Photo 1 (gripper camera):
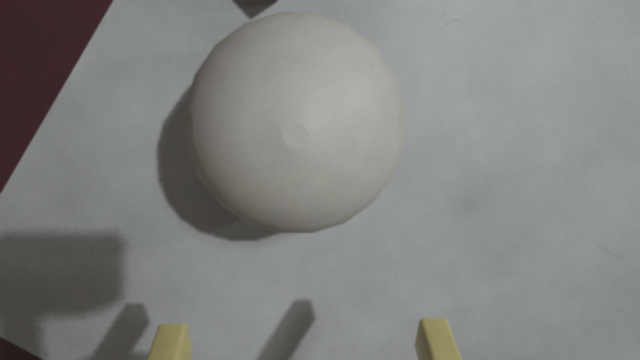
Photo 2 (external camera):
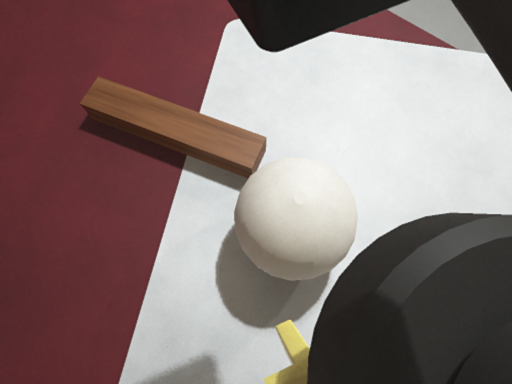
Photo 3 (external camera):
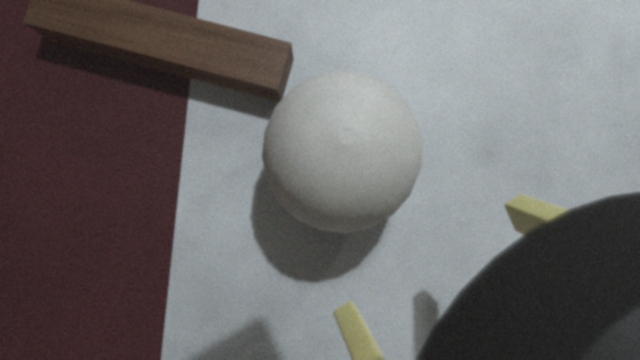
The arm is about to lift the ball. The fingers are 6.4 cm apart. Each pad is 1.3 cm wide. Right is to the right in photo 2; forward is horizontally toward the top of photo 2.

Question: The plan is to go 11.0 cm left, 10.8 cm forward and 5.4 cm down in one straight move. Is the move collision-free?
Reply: No.
